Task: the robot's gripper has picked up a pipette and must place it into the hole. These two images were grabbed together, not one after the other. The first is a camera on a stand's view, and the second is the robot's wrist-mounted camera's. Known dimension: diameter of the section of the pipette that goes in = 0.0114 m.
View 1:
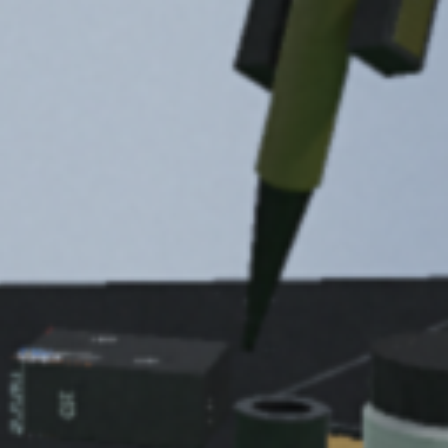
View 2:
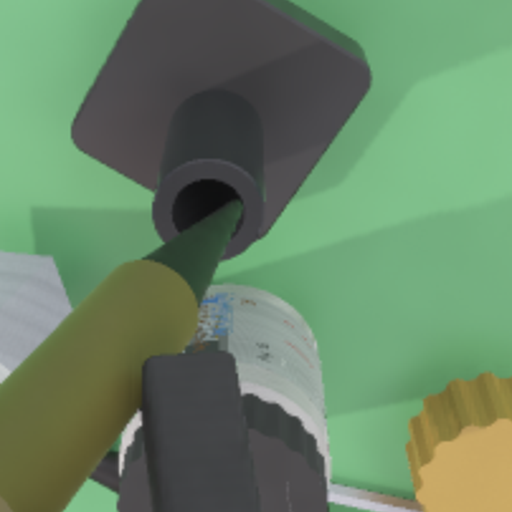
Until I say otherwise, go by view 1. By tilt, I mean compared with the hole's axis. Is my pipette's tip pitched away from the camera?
Yes.

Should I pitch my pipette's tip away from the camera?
No.

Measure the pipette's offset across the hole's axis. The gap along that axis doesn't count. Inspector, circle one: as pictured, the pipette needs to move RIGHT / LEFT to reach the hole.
Right

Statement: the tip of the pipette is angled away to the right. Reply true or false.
false

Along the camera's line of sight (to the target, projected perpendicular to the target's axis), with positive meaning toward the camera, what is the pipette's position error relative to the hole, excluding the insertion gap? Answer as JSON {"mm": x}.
{"mm": 0.9}

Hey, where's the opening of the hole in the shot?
(282, 407)

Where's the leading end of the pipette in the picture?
(246, 349)

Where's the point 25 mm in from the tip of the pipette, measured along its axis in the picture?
(274, 232)

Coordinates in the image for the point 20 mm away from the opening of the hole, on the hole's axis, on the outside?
(284, 305)

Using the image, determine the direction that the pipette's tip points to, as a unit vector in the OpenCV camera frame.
[-0.19, 0.95, 0.25]

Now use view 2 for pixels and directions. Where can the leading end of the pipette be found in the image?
(235, 206)

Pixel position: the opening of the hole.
(208, 213)

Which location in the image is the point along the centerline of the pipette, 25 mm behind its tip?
(180, 271)

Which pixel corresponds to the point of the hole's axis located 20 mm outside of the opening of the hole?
(203, 264)

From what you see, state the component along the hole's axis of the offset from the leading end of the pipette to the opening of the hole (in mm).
11.2

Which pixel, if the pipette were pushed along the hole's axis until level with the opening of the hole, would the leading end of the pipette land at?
(236, 180)

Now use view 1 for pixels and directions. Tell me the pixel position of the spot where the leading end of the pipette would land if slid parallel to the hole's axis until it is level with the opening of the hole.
(245, 406)
